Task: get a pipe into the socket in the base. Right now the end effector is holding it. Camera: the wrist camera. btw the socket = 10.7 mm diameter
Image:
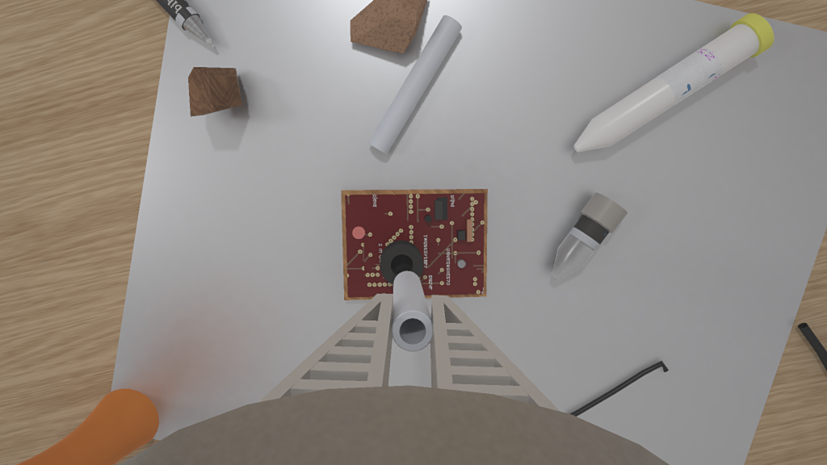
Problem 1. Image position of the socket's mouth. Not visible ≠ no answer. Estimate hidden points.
[401, 265]
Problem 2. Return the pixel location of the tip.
[407, 284]
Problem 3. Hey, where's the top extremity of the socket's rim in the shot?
[401, 254]
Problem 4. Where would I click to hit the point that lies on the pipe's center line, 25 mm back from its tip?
[408, 297]
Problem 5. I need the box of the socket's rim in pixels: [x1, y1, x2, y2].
[390, 254, 413, 276]
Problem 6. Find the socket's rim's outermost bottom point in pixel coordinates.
[402, 276]
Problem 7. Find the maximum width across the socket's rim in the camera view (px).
23 px
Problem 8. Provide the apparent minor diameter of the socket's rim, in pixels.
22 px
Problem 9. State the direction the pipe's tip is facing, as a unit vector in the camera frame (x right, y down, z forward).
[-0.03, -0.07, 1.00]
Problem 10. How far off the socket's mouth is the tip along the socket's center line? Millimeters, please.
Unclear from nearly end-on: probably 31 to 56 mm. A look from the side would help.
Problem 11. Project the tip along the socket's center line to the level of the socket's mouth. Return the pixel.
[402, 261]
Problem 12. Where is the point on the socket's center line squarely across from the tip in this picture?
[406, 288]
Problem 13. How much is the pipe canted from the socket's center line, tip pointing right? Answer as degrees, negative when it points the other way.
2
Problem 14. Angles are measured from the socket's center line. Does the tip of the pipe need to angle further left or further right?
Further left
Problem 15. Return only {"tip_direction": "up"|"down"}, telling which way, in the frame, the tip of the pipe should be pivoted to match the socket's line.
{"tip_direction": "up"}
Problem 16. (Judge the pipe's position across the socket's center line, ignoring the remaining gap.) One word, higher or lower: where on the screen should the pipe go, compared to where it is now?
lower
